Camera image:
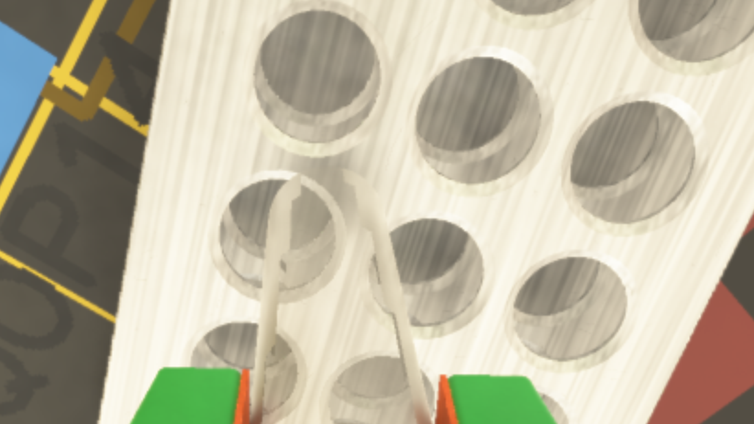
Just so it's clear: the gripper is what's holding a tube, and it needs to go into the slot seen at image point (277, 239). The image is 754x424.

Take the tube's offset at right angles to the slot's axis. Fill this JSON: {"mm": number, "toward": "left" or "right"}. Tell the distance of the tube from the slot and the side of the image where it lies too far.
{"mm": 9, "toward": "right"}
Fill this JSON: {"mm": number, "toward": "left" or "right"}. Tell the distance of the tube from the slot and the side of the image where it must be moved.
{"mm": 9, "toward": "left"}
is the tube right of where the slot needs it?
yes
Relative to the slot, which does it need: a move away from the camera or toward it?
away
